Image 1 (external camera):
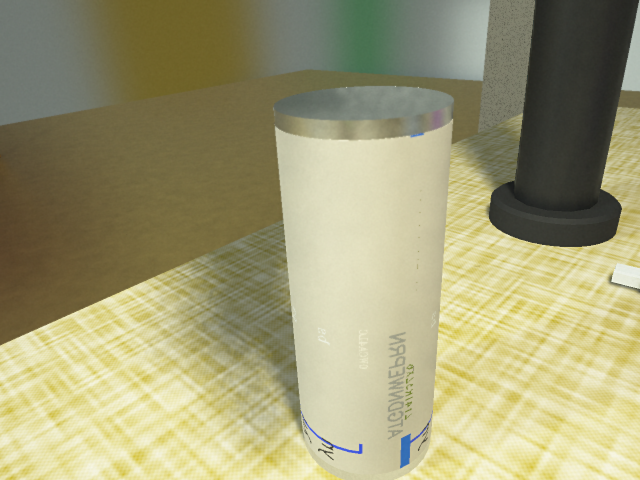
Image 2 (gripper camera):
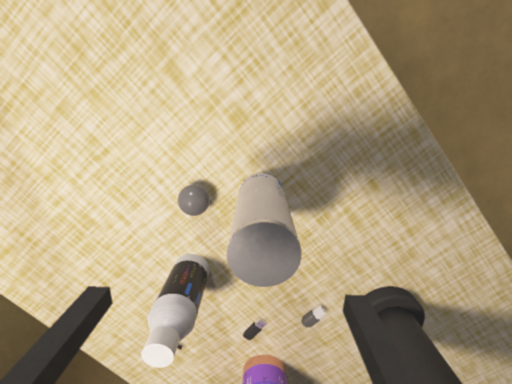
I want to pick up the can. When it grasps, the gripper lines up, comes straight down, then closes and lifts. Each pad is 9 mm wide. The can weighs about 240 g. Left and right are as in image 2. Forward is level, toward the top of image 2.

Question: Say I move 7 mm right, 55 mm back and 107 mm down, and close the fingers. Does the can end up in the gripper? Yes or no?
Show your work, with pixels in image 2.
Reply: Open fingertips: (192, 261) and (307, 265)
Their height above the table: 87 mm
Way in: clear.
Between the pads: nothing. They close 8 mm to the side of it.
Answer: No

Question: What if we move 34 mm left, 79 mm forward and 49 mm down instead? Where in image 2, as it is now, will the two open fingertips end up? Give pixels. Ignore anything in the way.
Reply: (71, 111) and (267, 118)

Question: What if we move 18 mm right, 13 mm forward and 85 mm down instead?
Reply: (193, 201) and (333, 206)

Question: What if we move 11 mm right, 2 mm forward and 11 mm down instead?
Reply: (146, 275) and (358, 282)

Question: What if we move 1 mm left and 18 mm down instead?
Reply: (128, 269) and (329, 276)
